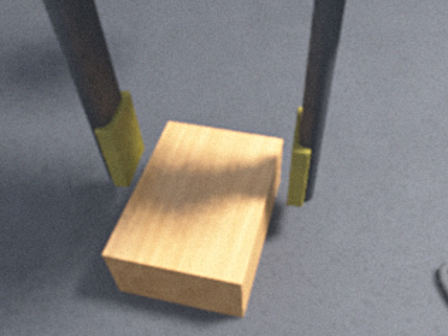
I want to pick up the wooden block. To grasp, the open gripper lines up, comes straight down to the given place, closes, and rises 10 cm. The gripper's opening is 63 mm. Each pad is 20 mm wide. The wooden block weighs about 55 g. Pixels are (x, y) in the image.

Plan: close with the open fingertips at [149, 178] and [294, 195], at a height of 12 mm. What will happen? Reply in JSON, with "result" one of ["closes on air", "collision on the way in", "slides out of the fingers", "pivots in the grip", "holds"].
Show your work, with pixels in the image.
Way in: clear.
The fingers overlap it by 14 mm from their tips.
Width at the pads: 51 mm
Once gripped, the pads press on it about 5° from head-on.
Weight: about 55 g
Center of mass: [203, 213], 16 mm horizontally from the middle of where it's gripped
The pads can hold that.
Answer: {"result": "holds"}
